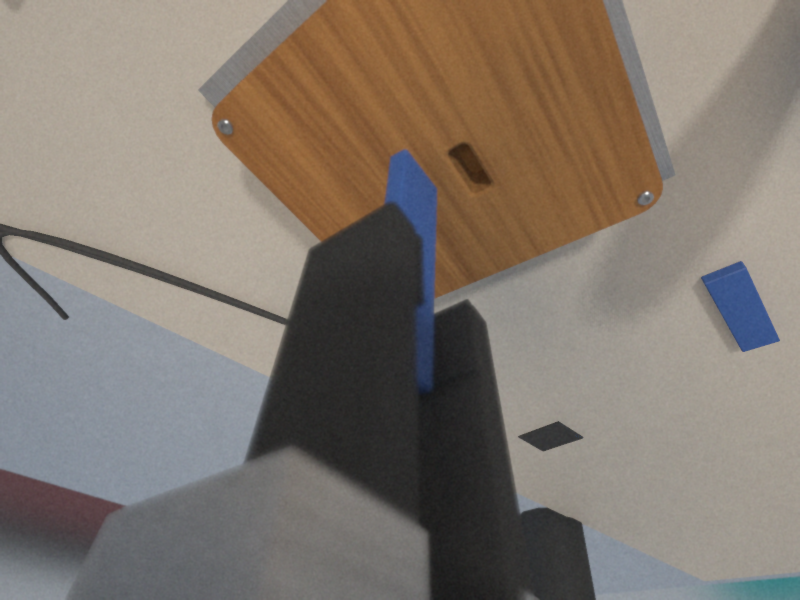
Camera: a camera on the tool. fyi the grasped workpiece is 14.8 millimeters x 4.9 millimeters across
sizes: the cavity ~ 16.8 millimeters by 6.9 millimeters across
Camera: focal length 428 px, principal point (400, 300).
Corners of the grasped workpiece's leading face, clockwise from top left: (392, 156), (405, 149), (435, 188), (422, 194)
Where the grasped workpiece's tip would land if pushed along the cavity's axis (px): (420, 133)
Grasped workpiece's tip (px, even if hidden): (414, 173)
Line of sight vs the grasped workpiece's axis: 39 degrees
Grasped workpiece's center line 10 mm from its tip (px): (412, 200)
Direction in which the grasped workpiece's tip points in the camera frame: [0.07, -0.82, 0.57]
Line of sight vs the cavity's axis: 29 degrees
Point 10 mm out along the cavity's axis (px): (470, 188)
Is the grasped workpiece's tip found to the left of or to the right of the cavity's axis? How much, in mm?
Left, 15 mm
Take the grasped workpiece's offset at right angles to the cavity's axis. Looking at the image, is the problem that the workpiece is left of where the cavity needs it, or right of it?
It's left of it.
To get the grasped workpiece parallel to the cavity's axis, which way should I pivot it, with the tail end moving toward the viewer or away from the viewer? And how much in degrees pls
Toward, 10 degrees
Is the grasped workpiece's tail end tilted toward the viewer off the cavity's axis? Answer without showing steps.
No
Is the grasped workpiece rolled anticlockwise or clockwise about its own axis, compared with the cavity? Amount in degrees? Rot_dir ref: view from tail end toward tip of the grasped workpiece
Clockwise, 2 degrees
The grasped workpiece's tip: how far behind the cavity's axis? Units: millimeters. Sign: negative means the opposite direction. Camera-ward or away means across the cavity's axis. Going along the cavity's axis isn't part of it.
-11
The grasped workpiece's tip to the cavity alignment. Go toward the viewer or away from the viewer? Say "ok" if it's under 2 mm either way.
Away
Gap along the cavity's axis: 22 mm
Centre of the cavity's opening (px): (469, 170)
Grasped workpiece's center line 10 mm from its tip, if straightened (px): (411, 194)
